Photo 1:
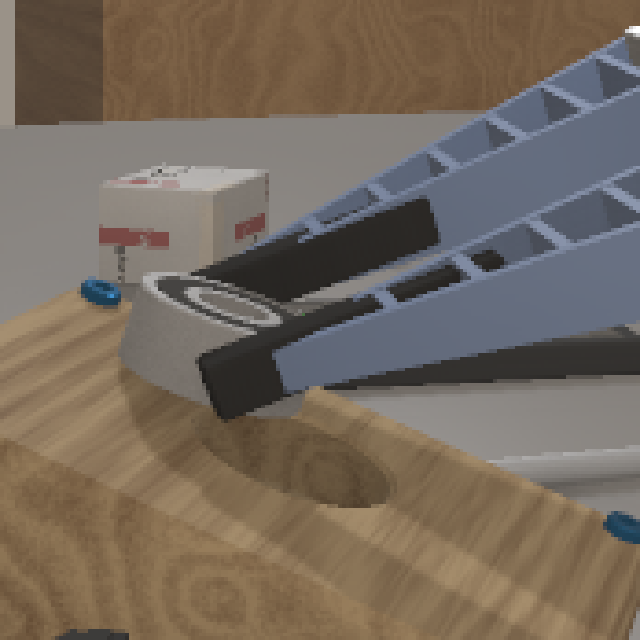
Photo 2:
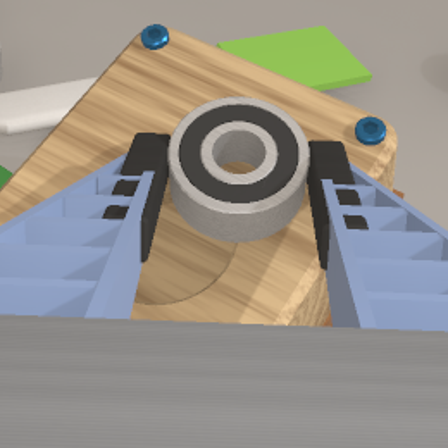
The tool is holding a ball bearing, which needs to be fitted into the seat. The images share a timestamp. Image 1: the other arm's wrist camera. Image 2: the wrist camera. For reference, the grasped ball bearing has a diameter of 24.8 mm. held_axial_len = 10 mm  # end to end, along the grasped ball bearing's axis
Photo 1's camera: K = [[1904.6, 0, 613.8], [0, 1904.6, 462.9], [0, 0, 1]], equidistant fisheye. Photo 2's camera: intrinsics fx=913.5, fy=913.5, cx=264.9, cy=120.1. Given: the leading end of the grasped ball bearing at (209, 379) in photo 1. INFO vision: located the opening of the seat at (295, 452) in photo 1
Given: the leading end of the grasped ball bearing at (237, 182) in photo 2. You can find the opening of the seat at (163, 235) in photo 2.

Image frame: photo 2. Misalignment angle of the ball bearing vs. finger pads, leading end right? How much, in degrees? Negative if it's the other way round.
0

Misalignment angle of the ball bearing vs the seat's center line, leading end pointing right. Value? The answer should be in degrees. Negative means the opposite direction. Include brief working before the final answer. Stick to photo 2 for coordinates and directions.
Leading end at (237, 182)
10 mm back along its center line: (239, 152)
If it were straight, that would be at (233, 151)
The difference has a component of 5.8 px right
At about 5.73 px/mm, that's 5.8 / 5.73 = 1.0 mm
Its tail end leans asin(1.0 / 10) = 6° that way, so its leading end points left
=> -6

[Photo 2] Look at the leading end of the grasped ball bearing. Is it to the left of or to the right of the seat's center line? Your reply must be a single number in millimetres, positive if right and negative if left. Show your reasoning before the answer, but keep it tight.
Leading end at (237, 182), seat at (163, 235)
Gap along the axis ≈ 1.7 mm
Pushed straight in, it lands at (238, 187)
Its miss has a component of 83.6 px right
Scale that way ≈ 5.52 px/mm
Offset = 83.6 / 5.52 = 15.1 mm
=> 15.1

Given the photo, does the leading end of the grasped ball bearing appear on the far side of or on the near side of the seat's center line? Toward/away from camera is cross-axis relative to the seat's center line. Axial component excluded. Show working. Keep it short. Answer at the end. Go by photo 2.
Photo 2: leading end at (237, 182), seat at (163, 235)
Photo 1: leading end at (209, 379), seat at (295, 452)
Let g be the gap along the axis, d the offset away from photo 2's camera, and s the offset to the right in photo 2
s ≈ 15.1 mm
In photo 2 it looks 5.1 mm out along the axis: 0.51 g + 0.86 d - 0.08 s = 5.1
In photo 1 it looks 4.9 mm out along the axis: 0.93 g - 0.2 d + 0.3 s = 4.9
Solving: g = 1.8 mm, d = 6.3 mm
=> Far side
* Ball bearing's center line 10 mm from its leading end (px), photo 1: (233, 306)
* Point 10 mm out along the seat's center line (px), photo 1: (321, 381)
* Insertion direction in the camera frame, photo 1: [-0.38, 0.87, 0.31]
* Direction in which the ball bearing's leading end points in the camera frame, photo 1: [-0.35, 0.91, 0.22]
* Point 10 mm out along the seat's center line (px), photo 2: (154, 206)
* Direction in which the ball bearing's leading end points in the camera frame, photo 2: [-0.05, 0.59, 0.81]
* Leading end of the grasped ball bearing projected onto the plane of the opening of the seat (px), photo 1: (205, 391)
